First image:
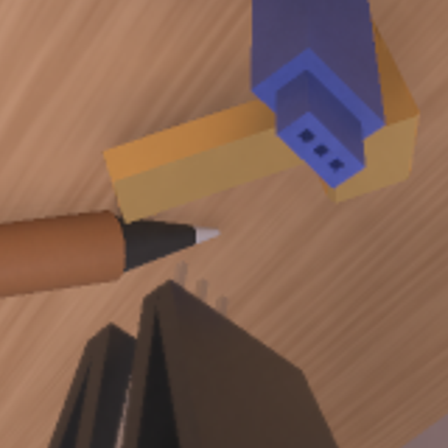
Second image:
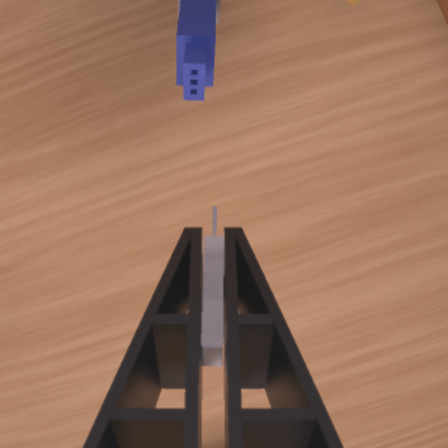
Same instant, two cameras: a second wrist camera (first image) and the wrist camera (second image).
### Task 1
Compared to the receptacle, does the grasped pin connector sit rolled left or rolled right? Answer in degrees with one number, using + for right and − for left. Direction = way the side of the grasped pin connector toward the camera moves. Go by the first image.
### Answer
-2.4
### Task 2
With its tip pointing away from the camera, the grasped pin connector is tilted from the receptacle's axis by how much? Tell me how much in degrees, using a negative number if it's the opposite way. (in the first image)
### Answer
4.1
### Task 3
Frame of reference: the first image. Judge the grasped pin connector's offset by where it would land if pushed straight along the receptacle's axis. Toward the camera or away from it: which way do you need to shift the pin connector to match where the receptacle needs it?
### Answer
Away
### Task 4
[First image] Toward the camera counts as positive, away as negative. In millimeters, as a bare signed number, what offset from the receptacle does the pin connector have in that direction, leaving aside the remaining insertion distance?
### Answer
5.6
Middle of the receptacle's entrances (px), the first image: (321, 150)
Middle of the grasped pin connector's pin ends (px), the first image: (202, 281)
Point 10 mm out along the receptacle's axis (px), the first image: (324, 206)
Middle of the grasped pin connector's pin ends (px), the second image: (214, 215)
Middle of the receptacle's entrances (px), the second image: (194, 82)
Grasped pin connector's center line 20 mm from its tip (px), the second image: (213, 305)
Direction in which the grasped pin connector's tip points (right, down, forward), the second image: [0.02, -0.85, 0.53]
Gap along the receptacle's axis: 28.4 mm
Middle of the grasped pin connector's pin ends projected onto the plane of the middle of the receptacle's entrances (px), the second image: (215, 125)
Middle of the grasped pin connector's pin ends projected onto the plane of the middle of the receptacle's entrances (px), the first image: (212, 108)
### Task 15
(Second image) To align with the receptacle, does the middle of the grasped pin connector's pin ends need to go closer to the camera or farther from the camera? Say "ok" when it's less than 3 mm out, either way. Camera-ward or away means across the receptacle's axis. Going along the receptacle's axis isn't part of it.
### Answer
Closer
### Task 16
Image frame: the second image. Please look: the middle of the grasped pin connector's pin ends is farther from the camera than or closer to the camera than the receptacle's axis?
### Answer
Farther
